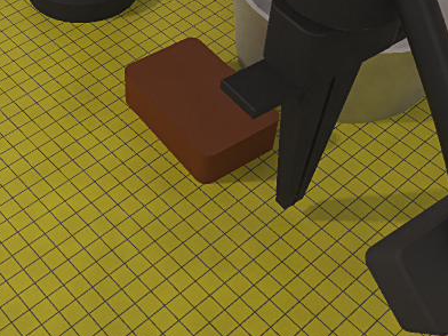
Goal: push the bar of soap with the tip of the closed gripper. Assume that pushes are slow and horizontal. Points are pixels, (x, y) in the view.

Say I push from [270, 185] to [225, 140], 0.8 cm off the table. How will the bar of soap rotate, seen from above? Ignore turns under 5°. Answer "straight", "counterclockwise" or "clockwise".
straight
